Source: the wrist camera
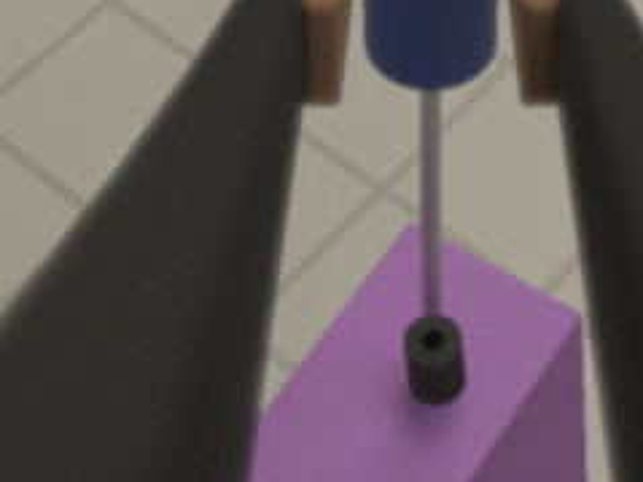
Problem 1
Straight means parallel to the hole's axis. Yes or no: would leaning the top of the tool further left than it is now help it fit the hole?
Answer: yes

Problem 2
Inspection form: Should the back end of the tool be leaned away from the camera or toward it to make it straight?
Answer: The back end should be leaned 2° toward the camera.

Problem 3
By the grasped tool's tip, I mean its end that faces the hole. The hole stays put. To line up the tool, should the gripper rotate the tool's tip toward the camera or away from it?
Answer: Rotate the tip 2° away from the camera.
